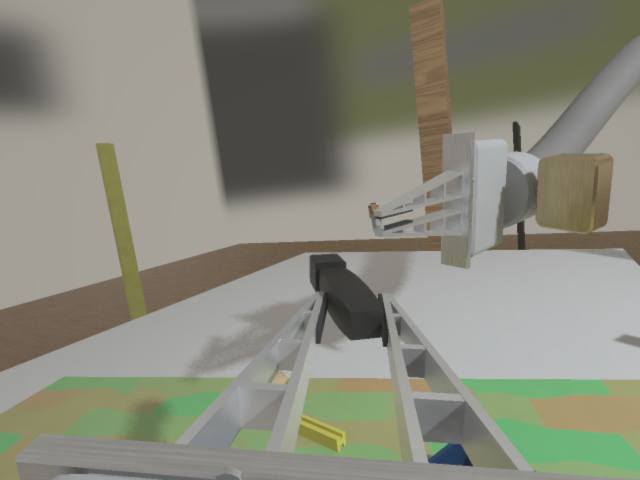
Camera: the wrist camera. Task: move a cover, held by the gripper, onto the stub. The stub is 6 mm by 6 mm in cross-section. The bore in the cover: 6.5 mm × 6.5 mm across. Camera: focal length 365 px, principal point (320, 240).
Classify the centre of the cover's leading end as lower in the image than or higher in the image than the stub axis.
lower
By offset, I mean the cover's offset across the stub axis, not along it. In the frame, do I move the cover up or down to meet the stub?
up
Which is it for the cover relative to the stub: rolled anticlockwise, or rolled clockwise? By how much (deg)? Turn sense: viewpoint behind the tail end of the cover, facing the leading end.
clockwise, 3 degrees
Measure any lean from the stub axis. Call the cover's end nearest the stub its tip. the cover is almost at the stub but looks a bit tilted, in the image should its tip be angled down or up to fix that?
its tip should be angled up.
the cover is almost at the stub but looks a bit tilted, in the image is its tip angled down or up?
its tip is angled down.
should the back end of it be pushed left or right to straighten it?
left
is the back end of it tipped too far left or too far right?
right
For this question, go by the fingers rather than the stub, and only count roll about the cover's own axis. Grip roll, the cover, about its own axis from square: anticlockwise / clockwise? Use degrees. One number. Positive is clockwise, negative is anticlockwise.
0
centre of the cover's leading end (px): (323, 268)
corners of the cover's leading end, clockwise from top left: (309, 254), (337, 253), (337, 281), (309, 283)
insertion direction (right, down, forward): [0.10, -0.24, 0.97]
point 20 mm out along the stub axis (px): (380, 238)
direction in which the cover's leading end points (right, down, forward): [-0.19, -0.19, 0.96]
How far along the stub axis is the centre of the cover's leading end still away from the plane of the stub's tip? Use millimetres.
Hard to tell from nearly end-on: probably 18 to 40 mm. A look from the side would help.
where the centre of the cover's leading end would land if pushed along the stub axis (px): (327, 256)
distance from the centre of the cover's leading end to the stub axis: 33.5 mm
